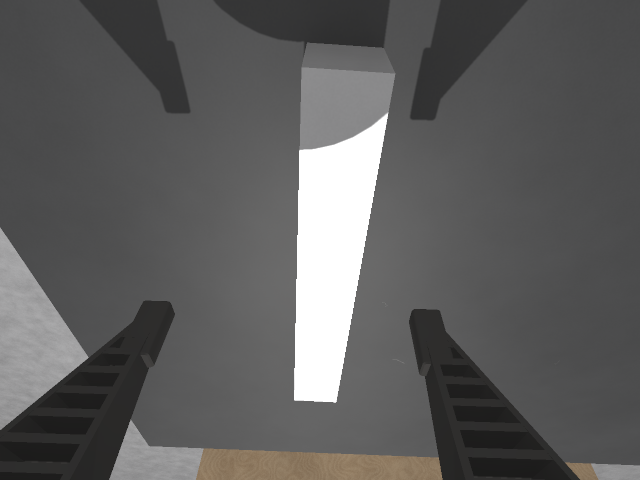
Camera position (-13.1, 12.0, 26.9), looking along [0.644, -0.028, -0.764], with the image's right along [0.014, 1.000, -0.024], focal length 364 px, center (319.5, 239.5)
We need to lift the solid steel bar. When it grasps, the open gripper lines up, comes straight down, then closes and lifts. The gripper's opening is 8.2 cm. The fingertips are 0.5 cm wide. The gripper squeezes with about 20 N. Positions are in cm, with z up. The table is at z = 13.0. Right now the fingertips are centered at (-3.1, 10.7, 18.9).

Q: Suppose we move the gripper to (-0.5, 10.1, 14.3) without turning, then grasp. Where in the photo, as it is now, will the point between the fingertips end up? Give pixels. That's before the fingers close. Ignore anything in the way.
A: (291, 270)

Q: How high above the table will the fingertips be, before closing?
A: 1.3 cm

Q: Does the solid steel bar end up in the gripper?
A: Yes.

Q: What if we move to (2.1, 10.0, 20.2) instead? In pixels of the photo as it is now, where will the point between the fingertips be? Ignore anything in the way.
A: (280, 417)

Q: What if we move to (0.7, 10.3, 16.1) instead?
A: (294, 315)

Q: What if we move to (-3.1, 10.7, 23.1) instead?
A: (277, 440)

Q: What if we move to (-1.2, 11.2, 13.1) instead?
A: (314, 242)
